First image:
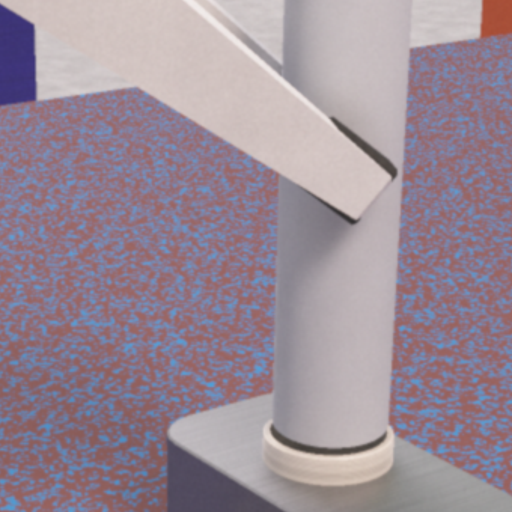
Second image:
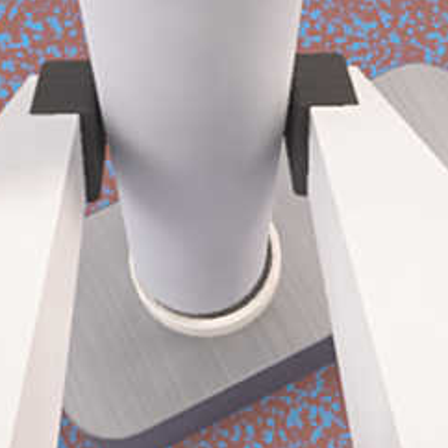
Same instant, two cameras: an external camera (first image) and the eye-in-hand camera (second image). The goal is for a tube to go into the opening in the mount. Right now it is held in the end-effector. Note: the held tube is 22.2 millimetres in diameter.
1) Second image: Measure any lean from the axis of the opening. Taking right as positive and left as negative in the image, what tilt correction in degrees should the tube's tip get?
3°
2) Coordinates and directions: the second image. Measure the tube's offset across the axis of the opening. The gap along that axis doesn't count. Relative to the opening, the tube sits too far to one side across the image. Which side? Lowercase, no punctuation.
left
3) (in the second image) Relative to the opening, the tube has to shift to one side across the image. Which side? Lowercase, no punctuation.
right
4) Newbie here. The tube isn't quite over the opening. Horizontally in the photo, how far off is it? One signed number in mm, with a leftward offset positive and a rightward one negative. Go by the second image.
+0.8 mm
